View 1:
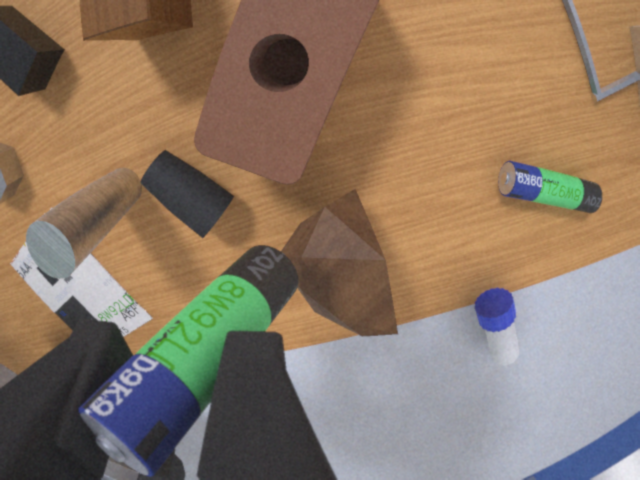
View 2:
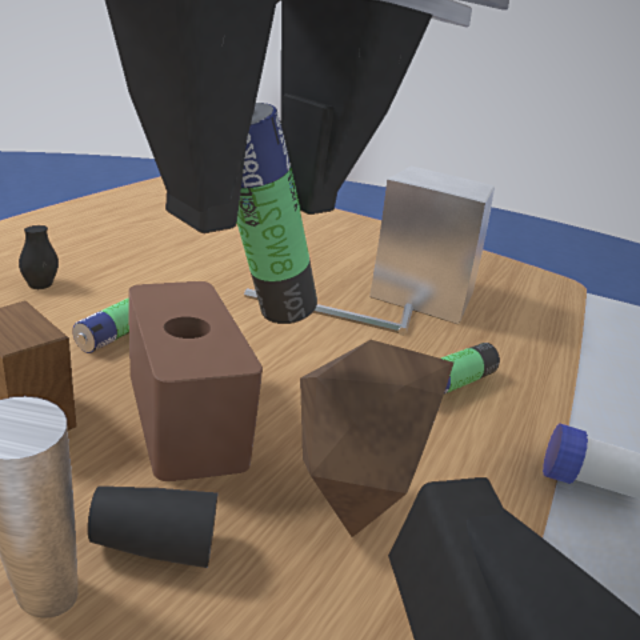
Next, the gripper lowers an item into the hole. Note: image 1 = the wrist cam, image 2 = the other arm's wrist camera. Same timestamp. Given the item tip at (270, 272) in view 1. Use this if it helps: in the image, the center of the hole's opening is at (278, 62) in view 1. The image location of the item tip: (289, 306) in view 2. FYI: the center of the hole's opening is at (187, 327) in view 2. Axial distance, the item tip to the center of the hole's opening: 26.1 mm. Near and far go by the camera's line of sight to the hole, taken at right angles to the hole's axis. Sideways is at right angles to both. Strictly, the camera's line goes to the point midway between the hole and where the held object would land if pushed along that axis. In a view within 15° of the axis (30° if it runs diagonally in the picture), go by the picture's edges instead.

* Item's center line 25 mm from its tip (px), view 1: (205, 342)
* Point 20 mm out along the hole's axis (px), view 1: (267, 64)
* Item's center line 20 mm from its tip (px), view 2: (273, 237)
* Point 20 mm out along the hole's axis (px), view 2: (189, 269)
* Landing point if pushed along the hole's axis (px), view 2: (277, 394)
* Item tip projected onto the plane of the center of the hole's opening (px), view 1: (281, 222)

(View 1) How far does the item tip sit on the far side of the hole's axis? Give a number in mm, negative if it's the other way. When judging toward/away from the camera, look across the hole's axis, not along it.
40.5

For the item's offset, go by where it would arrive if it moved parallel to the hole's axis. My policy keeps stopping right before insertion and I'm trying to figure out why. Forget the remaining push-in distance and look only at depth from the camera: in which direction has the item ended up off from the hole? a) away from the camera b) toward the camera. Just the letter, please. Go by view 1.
a

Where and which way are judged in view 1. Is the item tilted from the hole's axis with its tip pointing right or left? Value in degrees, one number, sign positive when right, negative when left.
19

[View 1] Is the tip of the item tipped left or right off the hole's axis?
Right

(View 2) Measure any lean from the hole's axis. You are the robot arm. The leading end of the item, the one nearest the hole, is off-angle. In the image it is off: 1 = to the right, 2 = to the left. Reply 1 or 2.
1

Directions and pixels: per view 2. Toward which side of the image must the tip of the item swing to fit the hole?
Left

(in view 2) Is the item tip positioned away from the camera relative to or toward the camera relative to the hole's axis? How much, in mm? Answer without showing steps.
34.5 mm toward

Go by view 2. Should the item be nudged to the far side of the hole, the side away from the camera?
Yes
